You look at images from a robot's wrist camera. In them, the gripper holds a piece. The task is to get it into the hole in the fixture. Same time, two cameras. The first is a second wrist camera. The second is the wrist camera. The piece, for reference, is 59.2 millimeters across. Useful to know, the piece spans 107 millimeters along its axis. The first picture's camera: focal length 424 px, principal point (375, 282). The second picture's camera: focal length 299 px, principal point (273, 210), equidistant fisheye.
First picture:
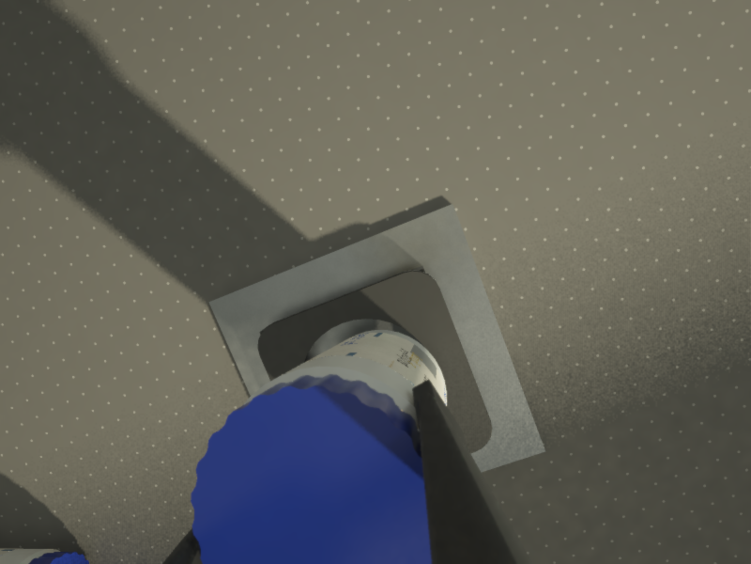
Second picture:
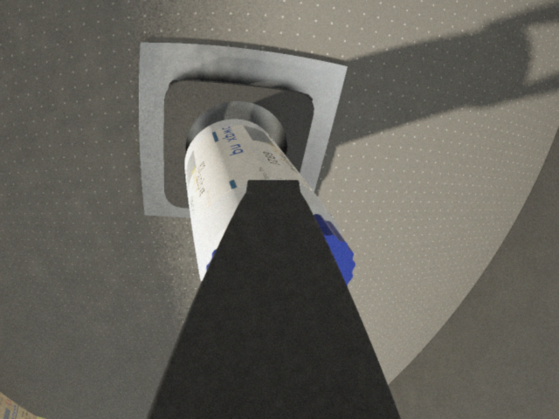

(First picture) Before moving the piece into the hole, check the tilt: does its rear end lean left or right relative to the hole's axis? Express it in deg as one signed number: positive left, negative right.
6
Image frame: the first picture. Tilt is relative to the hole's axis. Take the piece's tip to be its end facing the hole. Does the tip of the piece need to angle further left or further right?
Further left
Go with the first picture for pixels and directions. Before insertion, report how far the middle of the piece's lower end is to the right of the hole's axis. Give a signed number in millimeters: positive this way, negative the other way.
7
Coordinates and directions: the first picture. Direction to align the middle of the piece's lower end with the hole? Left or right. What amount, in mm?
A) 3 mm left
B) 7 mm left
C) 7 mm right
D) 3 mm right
B
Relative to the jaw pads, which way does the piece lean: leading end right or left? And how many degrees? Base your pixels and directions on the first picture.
0°
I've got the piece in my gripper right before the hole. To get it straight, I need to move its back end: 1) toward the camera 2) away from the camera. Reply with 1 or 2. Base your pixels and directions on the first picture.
2
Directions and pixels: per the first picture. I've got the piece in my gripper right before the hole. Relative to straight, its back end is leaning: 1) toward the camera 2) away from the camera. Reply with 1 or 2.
1
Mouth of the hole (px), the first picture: (368, 387)
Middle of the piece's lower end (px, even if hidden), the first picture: (382, 393)
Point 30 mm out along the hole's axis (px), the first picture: (361, 415)
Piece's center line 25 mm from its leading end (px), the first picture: (373, 408)
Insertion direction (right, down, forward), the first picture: [0.07, -0.13, 0.99]
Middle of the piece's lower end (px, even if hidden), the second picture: (231, 162)
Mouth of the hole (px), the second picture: (236, 150)
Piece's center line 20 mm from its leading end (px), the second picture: (237, 176)
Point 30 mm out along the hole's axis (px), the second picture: (238, 173)
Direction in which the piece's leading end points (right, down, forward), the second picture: [-0.30, -0.57, 0.77]
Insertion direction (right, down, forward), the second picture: [-0.13, -0.59, 0.80]
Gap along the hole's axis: 5 mm
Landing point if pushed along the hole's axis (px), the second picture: (230, 158)
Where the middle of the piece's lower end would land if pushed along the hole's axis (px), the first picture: (382, 389)
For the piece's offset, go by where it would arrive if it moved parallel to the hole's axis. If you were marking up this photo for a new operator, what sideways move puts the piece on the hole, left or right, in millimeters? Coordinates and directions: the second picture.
Right, 4 mm
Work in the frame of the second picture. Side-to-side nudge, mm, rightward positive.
4 mm
